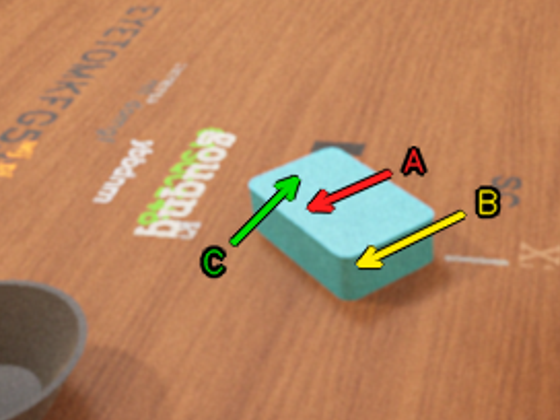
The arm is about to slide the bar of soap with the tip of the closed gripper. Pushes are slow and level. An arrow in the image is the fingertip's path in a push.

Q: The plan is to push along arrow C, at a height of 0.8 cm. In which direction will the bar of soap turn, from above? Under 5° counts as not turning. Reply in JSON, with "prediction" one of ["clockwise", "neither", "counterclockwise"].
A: {"prediction": "clockwise"}
